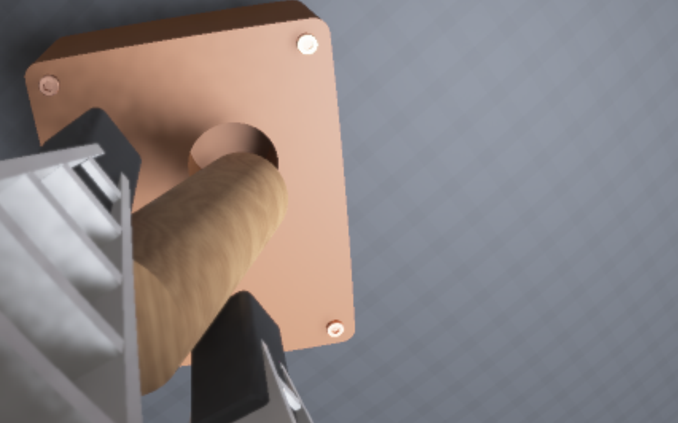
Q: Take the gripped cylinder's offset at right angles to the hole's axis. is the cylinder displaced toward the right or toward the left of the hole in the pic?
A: toward the right
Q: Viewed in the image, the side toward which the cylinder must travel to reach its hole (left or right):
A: Left
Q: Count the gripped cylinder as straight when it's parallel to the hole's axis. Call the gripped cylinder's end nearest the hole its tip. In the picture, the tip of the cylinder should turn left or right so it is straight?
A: left
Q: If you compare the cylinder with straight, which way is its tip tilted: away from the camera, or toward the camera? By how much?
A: Away from the camera, 13 degrees
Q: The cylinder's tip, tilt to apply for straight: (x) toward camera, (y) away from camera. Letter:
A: x
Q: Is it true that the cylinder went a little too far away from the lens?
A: Yes
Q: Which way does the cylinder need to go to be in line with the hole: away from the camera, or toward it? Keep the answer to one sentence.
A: It needs to go toward the camera.
